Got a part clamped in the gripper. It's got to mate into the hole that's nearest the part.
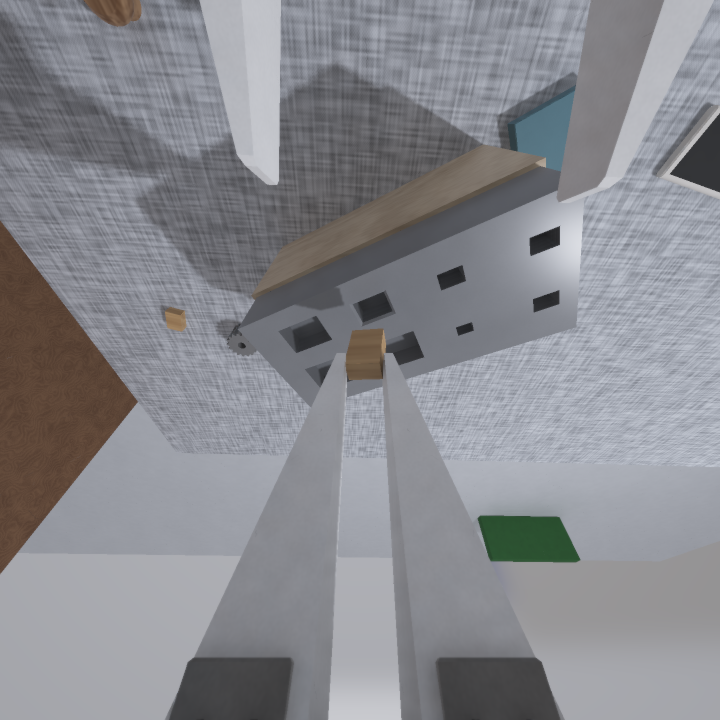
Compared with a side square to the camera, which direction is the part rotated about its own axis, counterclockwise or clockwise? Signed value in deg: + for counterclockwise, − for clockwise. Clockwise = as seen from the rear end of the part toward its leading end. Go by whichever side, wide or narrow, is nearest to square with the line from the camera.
17

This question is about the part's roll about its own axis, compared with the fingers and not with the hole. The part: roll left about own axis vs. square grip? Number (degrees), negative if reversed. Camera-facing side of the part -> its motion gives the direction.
10

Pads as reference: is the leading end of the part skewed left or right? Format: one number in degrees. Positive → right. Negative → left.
7

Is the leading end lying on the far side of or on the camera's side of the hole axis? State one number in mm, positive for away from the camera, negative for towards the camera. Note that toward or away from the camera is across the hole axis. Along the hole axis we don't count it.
1.6

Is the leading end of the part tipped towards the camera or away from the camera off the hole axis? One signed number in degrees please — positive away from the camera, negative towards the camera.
-2

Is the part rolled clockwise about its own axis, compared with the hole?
Yes

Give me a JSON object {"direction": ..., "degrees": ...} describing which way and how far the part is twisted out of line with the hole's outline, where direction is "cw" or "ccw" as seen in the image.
{"direction": "cw", "degrees": 15}

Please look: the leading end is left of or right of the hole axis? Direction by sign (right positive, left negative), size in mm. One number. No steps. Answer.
-2.4

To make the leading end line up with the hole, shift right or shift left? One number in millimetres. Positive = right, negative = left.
2.4

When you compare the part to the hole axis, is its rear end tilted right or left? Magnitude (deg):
7° left

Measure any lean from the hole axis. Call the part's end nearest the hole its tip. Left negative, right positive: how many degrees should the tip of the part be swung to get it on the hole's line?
-7°

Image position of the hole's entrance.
(372, 309)

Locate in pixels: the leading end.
(369, 337)

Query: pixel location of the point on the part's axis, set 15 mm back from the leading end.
(366, 357)

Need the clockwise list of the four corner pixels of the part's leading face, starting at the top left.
(352, 330), (383, 328), (386, 344), (356, 345)

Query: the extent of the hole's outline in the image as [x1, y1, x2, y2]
[352, 292, 392, 324]

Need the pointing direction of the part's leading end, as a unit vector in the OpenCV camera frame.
[0.12, -0.68, 0.72]

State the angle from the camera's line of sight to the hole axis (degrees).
31

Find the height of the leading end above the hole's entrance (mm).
25.2

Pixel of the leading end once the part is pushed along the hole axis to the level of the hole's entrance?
(368, 311)
